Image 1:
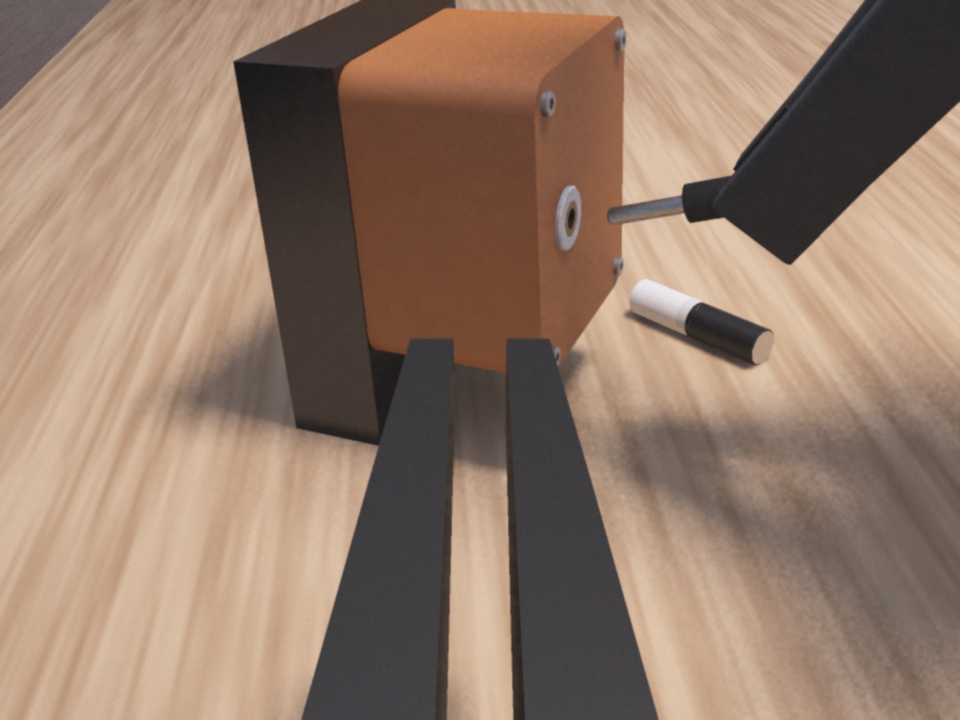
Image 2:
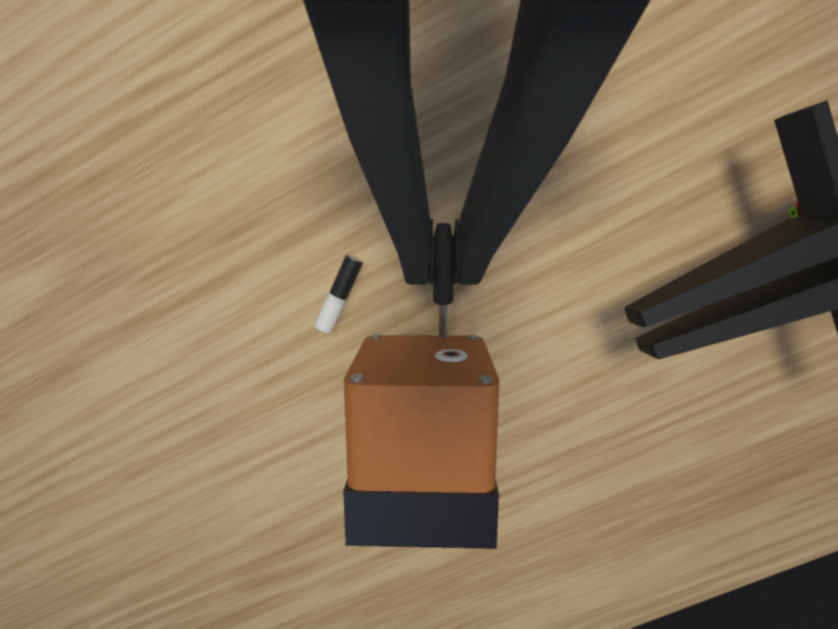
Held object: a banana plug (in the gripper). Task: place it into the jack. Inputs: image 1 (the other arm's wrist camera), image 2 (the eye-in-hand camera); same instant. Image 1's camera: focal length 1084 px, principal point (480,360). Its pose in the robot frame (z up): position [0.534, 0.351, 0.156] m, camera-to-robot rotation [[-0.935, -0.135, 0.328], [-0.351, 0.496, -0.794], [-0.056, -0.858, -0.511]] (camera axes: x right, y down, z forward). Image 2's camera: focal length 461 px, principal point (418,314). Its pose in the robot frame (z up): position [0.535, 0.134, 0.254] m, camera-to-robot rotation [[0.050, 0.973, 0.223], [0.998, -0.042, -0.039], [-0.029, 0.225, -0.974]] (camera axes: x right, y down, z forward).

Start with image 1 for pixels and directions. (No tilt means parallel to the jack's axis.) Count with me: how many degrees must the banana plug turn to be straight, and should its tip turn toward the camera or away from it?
6 degrees, toward the camera.
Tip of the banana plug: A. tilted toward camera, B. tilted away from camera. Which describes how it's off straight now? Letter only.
B
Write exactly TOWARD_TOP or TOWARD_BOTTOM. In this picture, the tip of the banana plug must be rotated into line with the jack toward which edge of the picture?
TOWARD_TOP
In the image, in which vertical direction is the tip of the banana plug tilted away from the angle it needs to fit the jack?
Down
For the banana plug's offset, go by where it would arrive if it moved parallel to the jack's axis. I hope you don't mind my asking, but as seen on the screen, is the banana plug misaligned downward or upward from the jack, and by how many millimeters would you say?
Upward, 1 mm
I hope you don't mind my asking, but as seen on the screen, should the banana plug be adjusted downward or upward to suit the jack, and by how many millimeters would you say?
Downward, 1 mm
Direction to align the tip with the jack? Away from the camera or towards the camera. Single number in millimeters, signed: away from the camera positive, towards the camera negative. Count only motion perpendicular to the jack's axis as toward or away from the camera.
-3
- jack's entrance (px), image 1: (571,218)
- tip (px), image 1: (609,217)
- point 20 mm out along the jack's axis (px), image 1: (660,229)
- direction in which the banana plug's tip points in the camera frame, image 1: [-0.87, 0.10, 0.48]
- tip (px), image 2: (443,337)
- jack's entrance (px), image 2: (451,353)
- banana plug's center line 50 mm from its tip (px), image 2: (443,226)
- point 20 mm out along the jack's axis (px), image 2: (452,309)
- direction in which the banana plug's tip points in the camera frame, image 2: [0.02, 0.87, 0.49]
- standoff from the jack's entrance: 8 mm
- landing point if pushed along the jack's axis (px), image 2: (442,353)
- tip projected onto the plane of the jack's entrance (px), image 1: (576,213)
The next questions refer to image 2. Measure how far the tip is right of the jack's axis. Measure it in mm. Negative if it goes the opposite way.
-4
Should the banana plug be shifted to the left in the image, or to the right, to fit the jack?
It should be shifted to the right.
